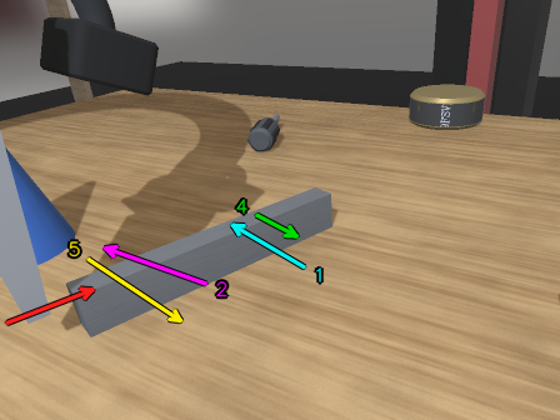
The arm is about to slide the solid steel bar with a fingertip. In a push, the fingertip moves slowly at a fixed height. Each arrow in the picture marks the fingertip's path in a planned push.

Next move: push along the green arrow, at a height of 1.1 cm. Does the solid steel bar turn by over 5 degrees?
Yes.
